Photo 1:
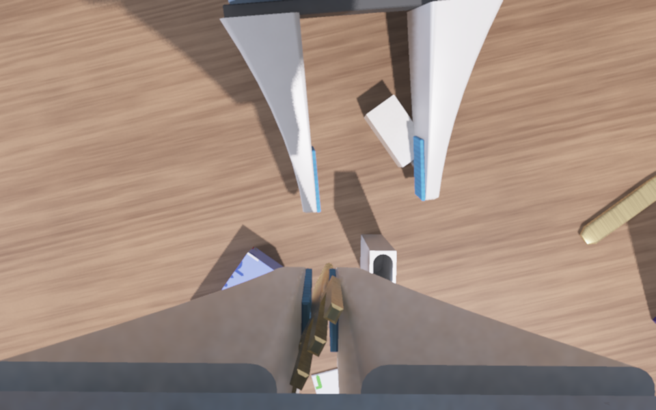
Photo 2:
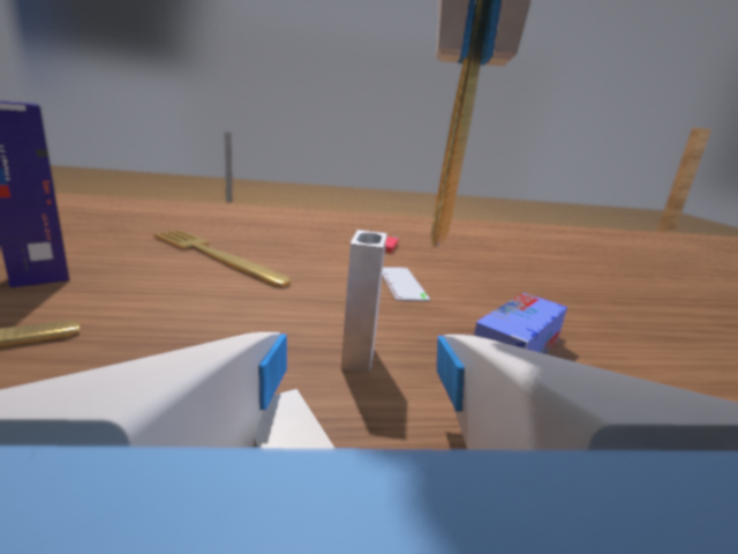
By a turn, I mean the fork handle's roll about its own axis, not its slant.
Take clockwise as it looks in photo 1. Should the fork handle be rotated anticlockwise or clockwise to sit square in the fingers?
Anticlockwise
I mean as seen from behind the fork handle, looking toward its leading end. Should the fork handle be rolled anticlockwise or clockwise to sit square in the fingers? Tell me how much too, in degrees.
27° anticlockwise
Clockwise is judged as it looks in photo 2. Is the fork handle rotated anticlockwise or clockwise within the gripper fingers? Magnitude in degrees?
27° clockwise
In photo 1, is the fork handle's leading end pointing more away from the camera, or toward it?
Away
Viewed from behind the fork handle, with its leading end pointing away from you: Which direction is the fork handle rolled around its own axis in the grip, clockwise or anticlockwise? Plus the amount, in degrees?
27° clockwise
